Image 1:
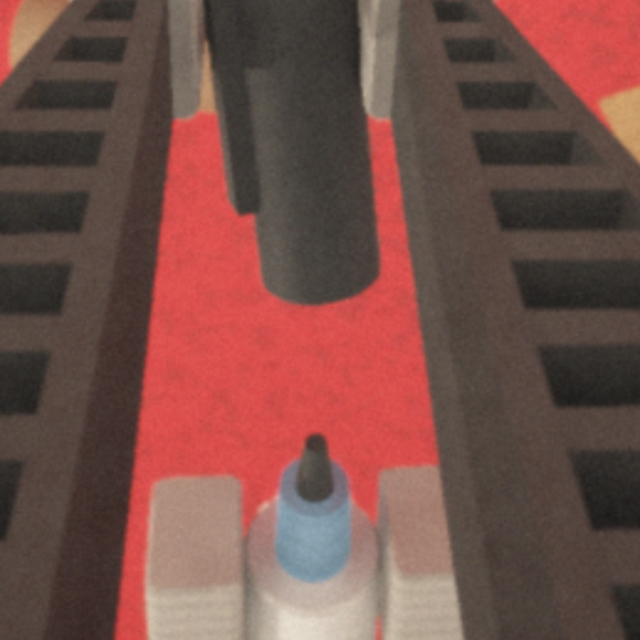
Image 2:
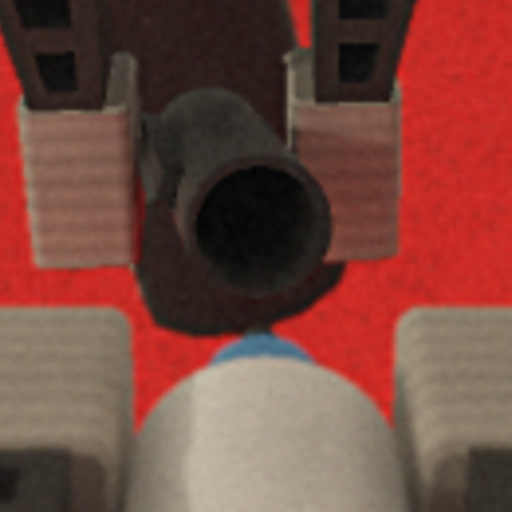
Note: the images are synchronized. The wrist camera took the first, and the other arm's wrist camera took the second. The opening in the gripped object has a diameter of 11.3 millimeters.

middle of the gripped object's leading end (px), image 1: [321, 273]
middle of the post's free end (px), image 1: [316, 442]
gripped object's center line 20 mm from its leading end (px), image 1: [303, 103]
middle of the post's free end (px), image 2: [260, 342]
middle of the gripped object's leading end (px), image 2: [258, 228]
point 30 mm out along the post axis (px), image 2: [256, 191]
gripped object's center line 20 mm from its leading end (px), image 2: [234, 189]
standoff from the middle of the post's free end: 24.7 mm
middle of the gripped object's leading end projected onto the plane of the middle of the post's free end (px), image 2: [262, 358]
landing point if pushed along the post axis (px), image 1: [316, 432]
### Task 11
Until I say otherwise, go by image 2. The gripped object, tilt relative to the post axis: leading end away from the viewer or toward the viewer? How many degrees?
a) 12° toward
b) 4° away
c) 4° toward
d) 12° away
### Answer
a
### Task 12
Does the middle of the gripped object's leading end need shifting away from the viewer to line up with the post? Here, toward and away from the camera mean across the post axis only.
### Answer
no
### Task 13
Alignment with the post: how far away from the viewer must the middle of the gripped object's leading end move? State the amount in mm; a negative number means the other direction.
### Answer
-1.4
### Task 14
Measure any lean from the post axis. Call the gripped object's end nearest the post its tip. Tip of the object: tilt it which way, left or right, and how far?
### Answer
6° to the left
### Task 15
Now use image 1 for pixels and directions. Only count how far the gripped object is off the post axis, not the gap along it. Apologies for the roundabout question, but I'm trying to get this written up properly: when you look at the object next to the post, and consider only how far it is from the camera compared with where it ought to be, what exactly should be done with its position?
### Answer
Move it closer to the camera
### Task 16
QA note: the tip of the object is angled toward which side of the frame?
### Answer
Right
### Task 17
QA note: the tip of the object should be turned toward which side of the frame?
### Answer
Left
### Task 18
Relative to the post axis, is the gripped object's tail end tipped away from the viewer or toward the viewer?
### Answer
away
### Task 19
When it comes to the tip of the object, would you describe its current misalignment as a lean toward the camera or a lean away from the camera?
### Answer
Toward
